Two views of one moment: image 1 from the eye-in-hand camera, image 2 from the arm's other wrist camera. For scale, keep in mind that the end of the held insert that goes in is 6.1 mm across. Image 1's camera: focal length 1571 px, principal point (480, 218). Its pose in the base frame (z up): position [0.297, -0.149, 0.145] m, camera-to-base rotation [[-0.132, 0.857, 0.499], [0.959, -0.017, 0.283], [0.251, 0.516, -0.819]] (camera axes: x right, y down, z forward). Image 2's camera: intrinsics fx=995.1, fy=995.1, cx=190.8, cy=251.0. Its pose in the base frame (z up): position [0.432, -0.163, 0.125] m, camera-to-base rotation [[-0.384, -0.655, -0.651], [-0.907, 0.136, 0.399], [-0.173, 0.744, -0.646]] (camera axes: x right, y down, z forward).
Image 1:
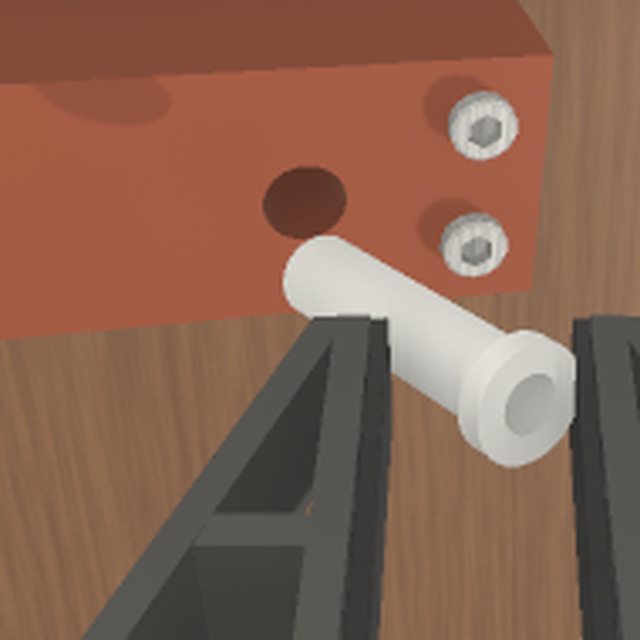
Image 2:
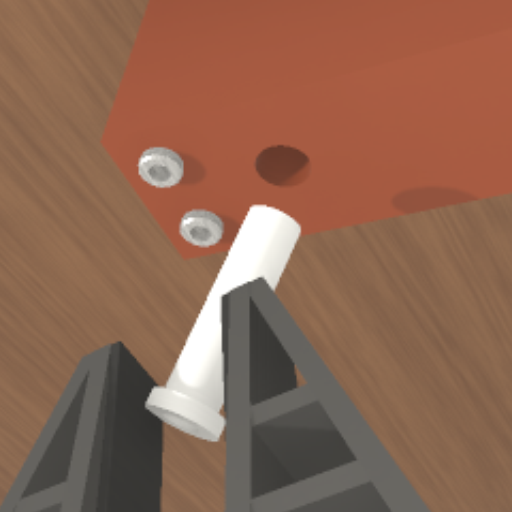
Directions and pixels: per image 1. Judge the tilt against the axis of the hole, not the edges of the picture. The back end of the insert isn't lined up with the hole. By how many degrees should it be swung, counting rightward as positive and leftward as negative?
-24°
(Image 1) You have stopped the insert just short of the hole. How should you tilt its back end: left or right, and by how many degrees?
Left, 24°
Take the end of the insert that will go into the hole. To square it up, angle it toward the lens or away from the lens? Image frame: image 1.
Toward the lens
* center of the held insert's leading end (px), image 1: (319, 274)
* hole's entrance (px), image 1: (305, 203)
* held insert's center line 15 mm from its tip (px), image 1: (440, 349)
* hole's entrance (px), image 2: (283, 166)
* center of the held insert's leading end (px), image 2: (275, 220)
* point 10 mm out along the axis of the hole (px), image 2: (272, 229)
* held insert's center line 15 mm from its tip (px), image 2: (219, 341)
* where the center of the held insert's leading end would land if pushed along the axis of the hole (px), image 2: (284, 162)
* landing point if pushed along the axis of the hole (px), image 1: (299, 209)
